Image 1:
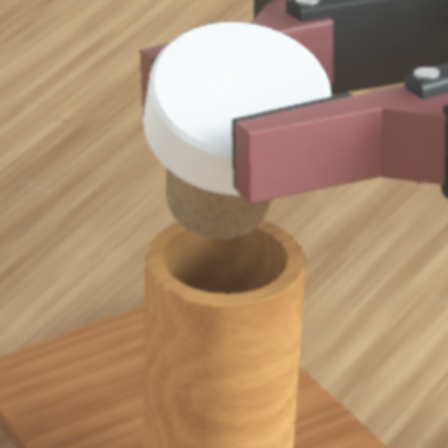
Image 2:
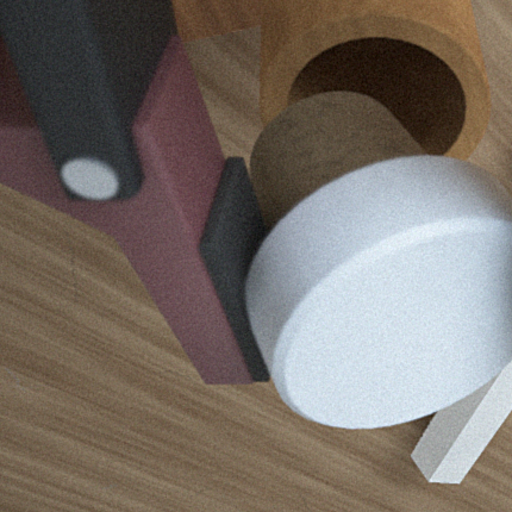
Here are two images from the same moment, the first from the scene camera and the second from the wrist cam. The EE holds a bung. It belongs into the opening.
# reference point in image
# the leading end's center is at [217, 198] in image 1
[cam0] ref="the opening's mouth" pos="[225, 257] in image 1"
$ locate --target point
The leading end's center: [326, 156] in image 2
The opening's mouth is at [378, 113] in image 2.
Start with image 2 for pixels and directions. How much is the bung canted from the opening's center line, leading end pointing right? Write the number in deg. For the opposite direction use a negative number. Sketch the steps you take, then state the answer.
Leading end at [326, 156]
30 mm back along its center line: [413, 317]
If it were straight, that would be at [334, 332]
The difference has a component of 80.0 px right
At about 8.81 px/mm, that's 80.0 / 8.81 = 9.1 mm
Its back end leans asin(9.1 / 30) = 18° that way, so its leading end points left
Final answer: -18
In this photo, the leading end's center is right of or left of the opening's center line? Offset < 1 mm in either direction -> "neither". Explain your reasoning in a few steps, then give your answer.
Leading end at [326, 156], opening at [378, 113]
Gap along the axis ≈ 9.4 mm
Pushed straight in, it lands at [324, 111]
Its miss has a component of 53.4 px left
Scale that way ≈ 7.23 px/mm
Offset = 53.4 / 7.23 = 7.4 mm
Final answer: Left
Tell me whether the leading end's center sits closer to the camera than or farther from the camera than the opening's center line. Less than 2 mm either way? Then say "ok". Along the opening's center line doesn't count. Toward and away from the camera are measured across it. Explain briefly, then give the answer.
Image 2: leading end at [326, 156], opening at [378, 113]
Image 1: leading end at [217, 198], opening at [225, 257]
Let g be the gap along the axis, d the offset away from image 2's camera, and s the offset to the right in image 2
s ≈ -7.4 mm
In image 2 it looks 5.2 mm out along the axis: 0.63 g + 0.78 d + 0.03 s = 5.2
In image 1 it looks 11.8 mm out along the axis: 0.82 g - 0.2 d - 0.54 s = 11.8
Solving: g = 9.4 mm, d = -0.6 mm
Final answer: ok
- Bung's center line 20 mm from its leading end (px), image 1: [230, 133]
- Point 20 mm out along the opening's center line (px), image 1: [228, 173]
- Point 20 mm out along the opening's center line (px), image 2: [388, 212]
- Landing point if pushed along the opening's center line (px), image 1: [215, 237]
